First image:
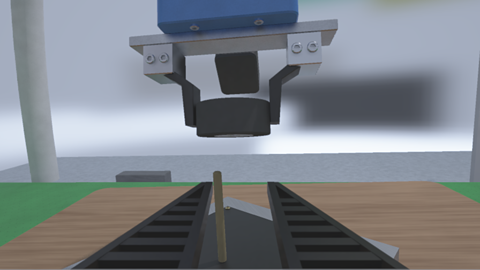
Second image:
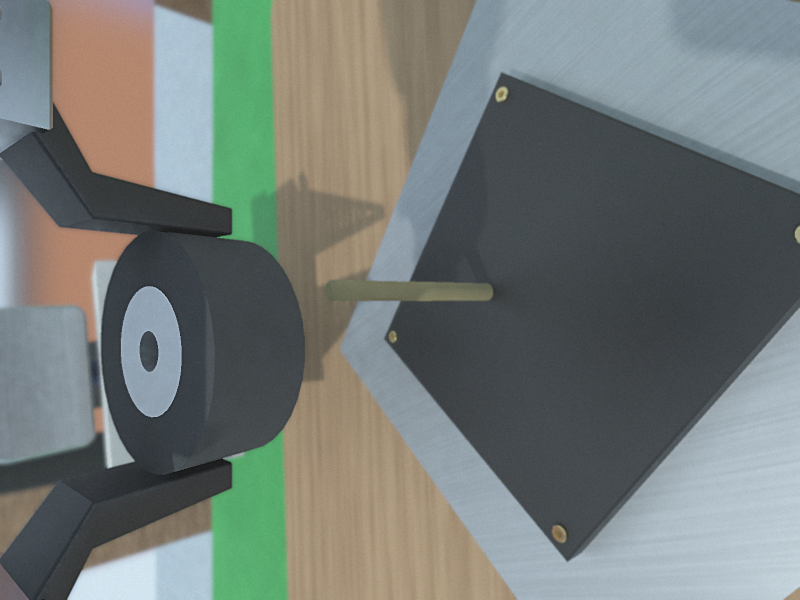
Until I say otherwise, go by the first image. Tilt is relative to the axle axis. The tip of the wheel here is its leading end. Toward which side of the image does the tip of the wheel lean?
Left

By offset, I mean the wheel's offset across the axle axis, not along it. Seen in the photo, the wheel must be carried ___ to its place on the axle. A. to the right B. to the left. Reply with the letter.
B

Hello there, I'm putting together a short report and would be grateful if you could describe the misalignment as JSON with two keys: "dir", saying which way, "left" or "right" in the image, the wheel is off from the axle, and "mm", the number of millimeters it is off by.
{"dir": "right", "mm": 10.9}

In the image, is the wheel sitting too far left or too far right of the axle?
Right

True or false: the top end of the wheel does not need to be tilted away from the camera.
True

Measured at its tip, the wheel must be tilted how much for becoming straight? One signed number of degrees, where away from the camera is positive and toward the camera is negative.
+11.7°

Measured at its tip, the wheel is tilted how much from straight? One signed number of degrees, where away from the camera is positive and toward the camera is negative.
-11.7°

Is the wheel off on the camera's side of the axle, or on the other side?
the camera's side

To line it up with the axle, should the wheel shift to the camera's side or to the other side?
the other side
